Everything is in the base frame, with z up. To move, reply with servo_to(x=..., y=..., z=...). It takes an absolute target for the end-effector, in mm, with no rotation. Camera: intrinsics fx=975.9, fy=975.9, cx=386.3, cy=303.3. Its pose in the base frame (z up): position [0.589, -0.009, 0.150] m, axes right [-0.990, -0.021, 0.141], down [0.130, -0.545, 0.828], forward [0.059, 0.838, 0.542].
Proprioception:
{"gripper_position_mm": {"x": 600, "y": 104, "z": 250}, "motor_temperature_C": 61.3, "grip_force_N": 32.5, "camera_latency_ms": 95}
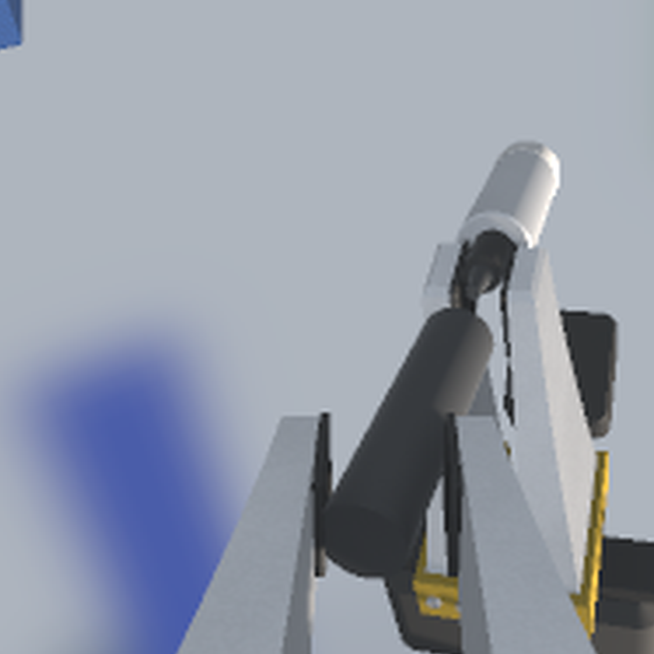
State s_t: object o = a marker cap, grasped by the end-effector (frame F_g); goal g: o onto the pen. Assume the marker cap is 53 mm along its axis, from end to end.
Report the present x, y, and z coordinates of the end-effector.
{"x": 600, "y": 104, "z": 250}

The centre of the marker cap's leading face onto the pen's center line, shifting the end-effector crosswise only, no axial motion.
servo_to(x=599, y=104, z=247)

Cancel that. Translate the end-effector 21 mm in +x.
servo_to(x=621, y=104, z=250)
